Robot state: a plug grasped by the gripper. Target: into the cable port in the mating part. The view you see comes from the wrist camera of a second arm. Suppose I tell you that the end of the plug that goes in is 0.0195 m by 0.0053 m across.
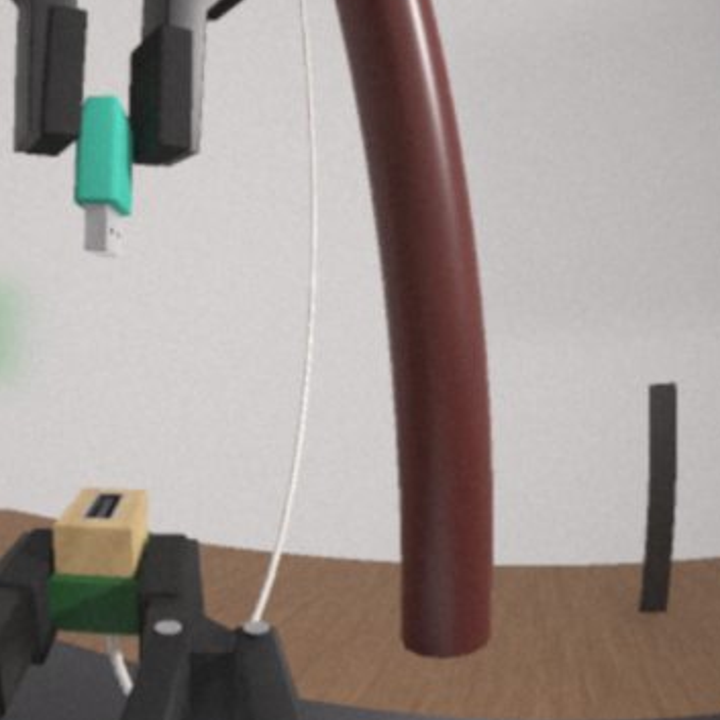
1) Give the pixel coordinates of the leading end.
(103, 254)
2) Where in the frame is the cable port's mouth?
(104, 505)
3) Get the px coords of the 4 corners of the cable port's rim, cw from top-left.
(99, 493), (123, 494), (110, 519), (83, 517)
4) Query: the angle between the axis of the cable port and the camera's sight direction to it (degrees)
73.0°
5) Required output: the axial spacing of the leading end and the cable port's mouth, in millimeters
58.9 mm
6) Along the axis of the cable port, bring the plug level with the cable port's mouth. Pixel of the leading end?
(105, 502)
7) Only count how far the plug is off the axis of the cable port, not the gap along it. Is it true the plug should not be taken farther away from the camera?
Yes
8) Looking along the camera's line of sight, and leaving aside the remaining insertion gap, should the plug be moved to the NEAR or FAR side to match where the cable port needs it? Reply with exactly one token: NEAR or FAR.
NEAR
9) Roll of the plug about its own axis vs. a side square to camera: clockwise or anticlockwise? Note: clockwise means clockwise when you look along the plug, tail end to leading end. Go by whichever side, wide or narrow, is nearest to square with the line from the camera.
clockwise
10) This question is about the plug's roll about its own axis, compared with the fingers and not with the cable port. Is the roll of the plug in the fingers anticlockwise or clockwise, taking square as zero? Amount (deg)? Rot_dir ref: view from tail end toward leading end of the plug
clockwise, 29.3°
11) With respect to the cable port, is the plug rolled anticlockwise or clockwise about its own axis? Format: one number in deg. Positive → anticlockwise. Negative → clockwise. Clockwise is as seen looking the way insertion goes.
-0.4
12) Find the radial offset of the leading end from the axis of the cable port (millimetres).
2.6 mm
